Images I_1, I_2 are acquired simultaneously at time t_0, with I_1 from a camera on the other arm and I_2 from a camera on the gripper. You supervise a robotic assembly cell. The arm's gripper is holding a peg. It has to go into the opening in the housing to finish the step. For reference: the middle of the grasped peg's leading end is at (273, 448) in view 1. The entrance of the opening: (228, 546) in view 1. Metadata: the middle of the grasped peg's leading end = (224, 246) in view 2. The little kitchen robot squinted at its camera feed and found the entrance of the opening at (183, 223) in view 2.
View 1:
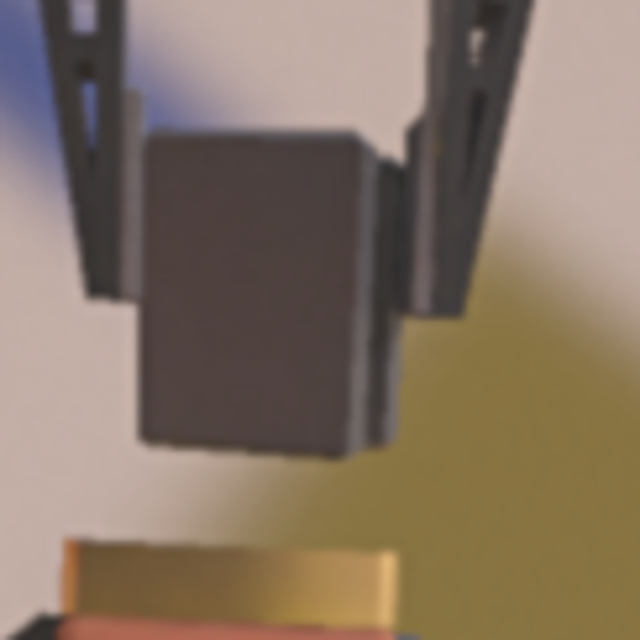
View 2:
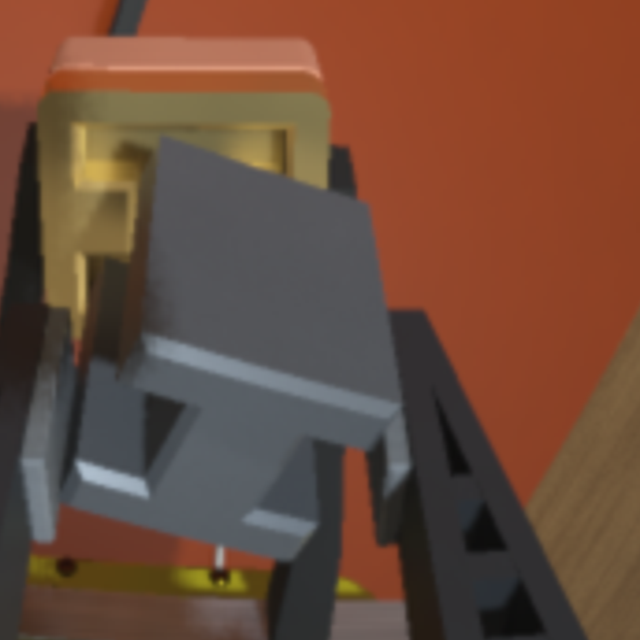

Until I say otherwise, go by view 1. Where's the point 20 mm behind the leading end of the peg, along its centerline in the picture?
(278, 288)
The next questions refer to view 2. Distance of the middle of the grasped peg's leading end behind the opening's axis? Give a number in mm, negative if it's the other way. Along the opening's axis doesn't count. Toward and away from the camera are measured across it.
-3.2
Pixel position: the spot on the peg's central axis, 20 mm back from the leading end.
(223, 354)
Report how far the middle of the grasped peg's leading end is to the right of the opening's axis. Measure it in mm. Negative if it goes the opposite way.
5.3
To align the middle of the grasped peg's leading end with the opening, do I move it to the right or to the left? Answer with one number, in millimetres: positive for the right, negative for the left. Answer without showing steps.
-5.3
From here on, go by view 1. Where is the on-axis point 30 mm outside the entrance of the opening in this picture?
(239, 305)
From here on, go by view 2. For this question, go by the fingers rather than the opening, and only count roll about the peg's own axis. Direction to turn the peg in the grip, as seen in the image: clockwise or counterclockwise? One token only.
counterclockwise
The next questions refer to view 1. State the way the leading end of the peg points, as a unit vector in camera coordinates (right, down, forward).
[-0.05, 0.98, 0.20]
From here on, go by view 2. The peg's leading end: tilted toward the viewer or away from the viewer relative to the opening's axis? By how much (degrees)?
9° toward
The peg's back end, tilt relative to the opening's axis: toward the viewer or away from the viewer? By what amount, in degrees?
9° away
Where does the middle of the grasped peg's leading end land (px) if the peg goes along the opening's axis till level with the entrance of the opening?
(222, 201)
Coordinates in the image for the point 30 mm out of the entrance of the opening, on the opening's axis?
(179, 343)
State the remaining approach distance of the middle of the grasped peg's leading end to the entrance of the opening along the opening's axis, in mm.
12.8 mm
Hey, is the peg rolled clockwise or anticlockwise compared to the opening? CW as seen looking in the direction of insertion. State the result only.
Clockwise
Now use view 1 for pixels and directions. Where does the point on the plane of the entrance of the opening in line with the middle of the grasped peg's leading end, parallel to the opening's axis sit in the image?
(268, 548)
